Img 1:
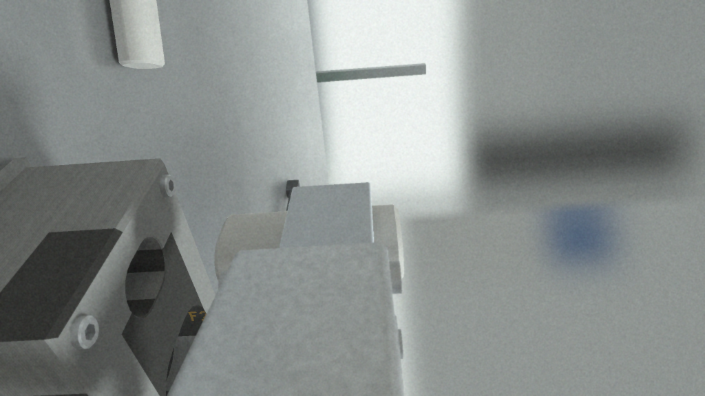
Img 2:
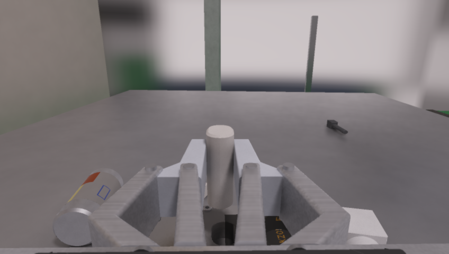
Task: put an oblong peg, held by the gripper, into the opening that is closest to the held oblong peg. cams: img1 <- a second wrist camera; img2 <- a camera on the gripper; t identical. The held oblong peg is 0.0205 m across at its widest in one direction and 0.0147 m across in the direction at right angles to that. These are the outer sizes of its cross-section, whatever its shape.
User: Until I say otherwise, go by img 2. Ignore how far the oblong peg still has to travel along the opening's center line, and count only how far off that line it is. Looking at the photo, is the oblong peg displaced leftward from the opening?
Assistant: Yes

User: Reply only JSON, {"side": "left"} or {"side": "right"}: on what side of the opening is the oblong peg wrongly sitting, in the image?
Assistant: {"side": "left"}

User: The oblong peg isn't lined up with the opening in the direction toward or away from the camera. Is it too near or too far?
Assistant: Too far

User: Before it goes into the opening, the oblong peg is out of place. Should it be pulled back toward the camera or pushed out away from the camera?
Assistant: Pulled back
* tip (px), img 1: (226, 251)
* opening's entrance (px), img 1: (147, 275)
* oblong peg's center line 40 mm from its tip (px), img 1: (388, 242)
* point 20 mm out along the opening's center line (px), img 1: (228, 271)
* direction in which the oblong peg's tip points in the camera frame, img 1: [-1.00, 0.06, 0.04]
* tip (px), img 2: (220, 200)
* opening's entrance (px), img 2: (224, 232)
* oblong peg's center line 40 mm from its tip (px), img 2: (220, 134)
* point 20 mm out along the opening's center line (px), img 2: (224, 202)
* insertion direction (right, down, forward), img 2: [0.00, 0.96, 0.29]
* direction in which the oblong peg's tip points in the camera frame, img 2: [0.00, 0.96, 0.29]
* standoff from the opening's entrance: 19 mm
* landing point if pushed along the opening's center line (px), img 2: (220, 227)
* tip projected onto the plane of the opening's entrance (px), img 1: (151, 256)

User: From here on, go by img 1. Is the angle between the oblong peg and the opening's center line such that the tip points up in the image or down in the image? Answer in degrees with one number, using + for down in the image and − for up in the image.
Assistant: 0.0
